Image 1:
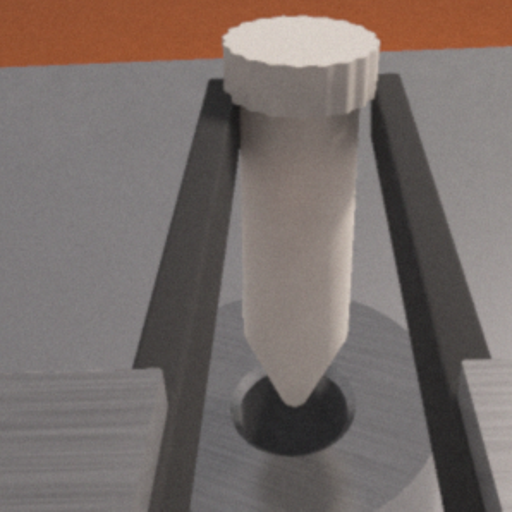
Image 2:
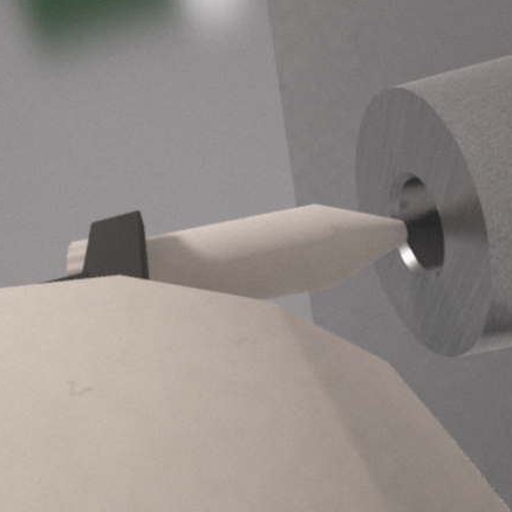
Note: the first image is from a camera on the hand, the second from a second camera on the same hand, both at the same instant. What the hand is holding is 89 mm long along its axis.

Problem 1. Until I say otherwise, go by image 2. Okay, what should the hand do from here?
Tilt the gripped test tube's back end 2 deg down in the image, pivoting on its leading end. Move the gripped test tube 2 mm away from the camera. Then push it straight in.
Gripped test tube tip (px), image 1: (294, 396)
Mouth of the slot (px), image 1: (293, 403)
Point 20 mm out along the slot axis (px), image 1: (290, 338)
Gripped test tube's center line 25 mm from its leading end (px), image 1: (296, 312)
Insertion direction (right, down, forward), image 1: [0.02, 0.92, 0.40]
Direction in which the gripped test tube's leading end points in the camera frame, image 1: [-0.02, 0.92, 0.40]
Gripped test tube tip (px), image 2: (402, 231)
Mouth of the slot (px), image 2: (414, 226)
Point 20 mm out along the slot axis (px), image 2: (338, 244)
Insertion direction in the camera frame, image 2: [0.96, -0.23, -0.15]
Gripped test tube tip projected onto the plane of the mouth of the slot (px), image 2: (417, 227)
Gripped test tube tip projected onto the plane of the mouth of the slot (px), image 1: (295, 408)
